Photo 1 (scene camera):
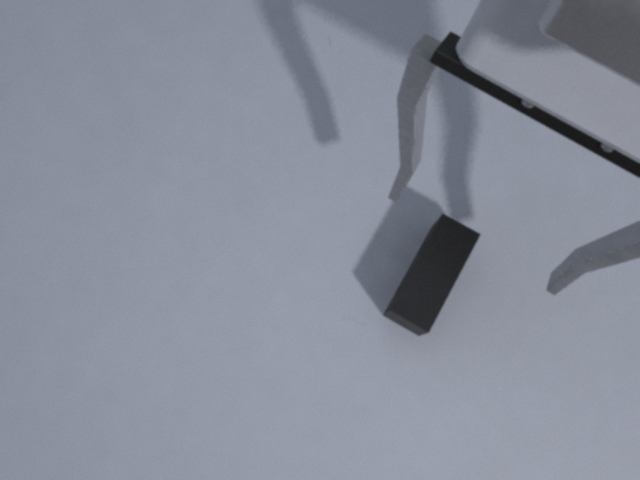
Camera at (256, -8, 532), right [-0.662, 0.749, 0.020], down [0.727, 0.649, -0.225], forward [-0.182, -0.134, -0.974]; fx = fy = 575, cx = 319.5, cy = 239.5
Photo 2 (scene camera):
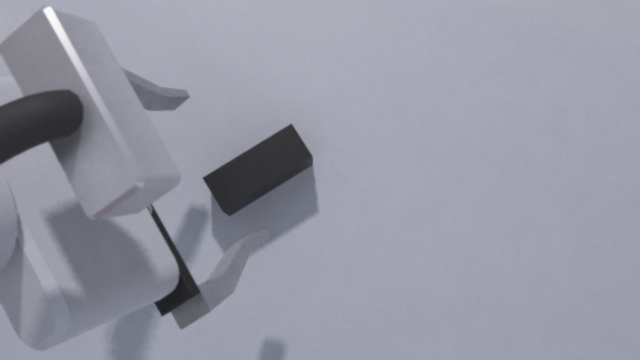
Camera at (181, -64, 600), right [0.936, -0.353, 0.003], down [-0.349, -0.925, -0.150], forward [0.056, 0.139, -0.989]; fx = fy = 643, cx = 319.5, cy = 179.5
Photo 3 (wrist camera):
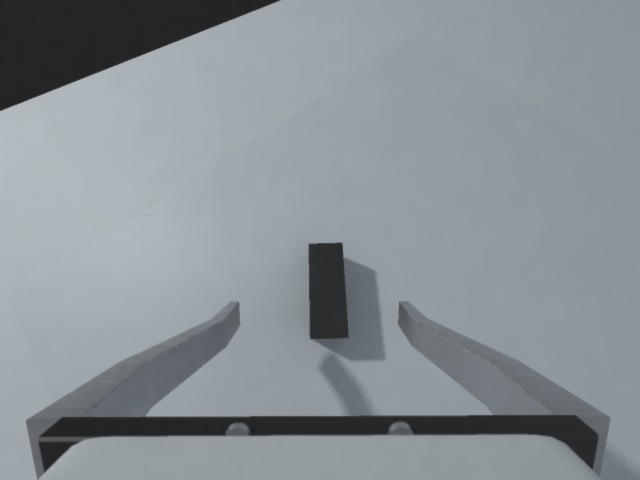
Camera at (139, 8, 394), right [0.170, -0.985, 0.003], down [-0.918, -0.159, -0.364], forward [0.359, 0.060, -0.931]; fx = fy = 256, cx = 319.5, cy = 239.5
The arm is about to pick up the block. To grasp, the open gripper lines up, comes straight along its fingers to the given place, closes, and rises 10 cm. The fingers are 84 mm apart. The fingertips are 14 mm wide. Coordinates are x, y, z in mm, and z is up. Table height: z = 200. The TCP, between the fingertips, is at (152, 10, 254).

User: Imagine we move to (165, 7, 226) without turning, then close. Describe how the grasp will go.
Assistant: It's held firmly, and lifts cleanly.

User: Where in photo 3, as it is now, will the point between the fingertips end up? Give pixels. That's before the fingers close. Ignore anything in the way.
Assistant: (327, 296)
